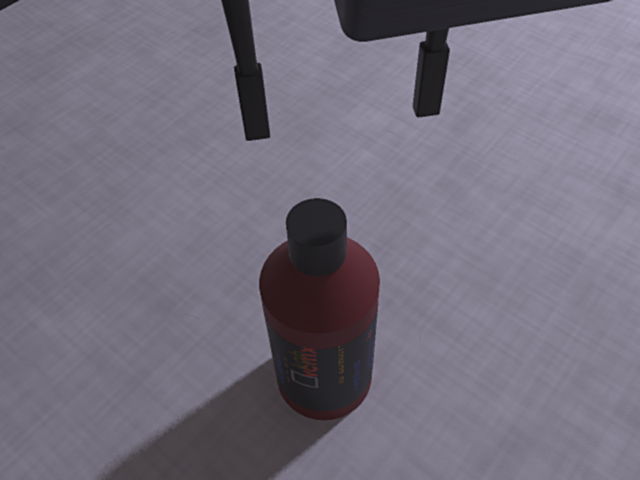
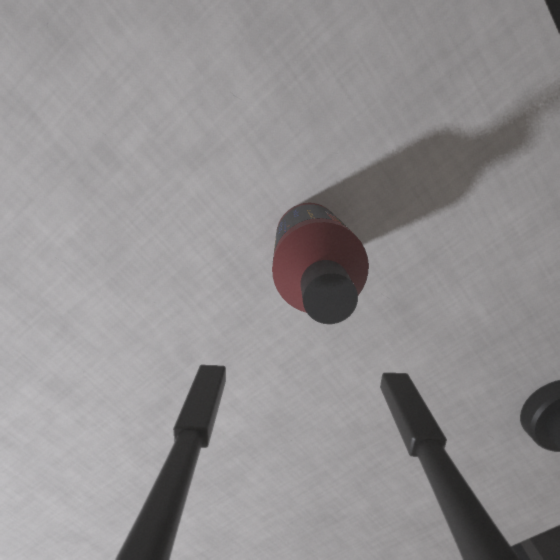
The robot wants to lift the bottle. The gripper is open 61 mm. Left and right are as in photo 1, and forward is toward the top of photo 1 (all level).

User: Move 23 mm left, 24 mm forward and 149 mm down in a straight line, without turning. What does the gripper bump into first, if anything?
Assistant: Nothing
